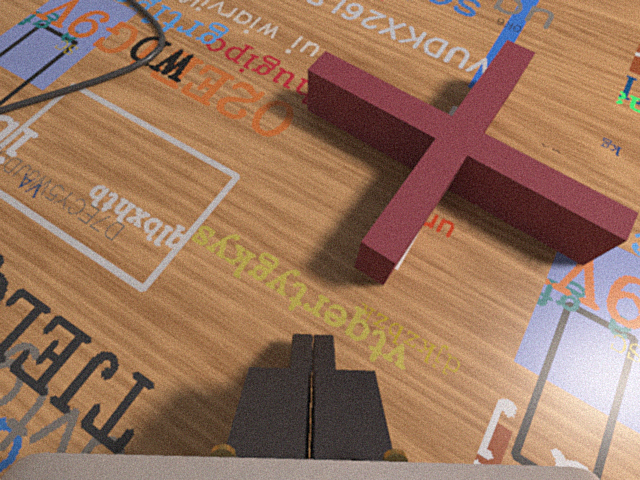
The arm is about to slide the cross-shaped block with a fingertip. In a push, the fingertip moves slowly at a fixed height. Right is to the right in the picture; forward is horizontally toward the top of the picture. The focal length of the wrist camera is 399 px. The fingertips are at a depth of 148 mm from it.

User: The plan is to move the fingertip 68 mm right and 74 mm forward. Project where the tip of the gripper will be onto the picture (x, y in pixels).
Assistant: (465, 180)

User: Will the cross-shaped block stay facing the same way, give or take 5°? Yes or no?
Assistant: No

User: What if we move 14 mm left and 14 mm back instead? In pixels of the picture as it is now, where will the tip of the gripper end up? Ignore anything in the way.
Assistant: (272, 387)

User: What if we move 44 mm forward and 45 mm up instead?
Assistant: (316, 180)

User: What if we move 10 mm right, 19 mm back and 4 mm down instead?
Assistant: (341, 402)

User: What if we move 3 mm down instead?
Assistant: (312, 349)

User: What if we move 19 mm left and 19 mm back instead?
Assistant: (259, 401)
